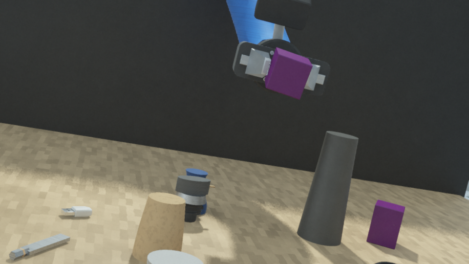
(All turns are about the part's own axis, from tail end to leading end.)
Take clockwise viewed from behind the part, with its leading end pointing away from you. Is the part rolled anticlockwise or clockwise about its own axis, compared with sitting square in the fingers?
Anticlockwise
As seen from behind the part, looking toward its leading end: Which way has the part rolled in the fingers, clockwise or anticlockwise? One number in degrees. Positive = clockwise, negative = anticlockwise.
-5
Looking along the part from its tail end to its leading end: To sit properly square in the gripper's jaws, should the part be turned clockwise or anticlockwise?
Clockwise
